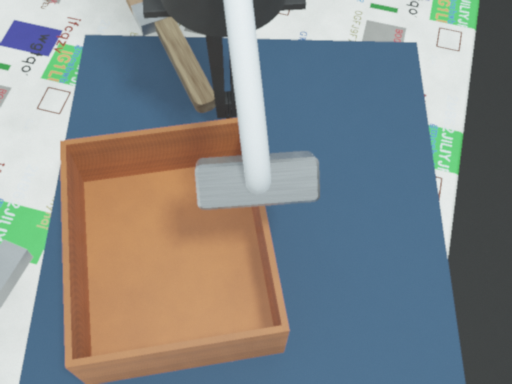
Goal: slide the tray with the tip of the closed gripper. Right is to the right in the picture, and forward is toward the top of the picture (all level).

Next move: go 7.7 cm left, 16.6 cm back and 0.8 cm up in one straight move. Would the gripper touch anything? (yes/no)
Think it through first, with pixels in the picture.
Path of the gripper's tip: [228, 113] to [103, 316]
Height above the table: 2.2 cm to 3.0 cm
After 2.7 cm, a finger hits the tray at [226, 119].
Answer: yes
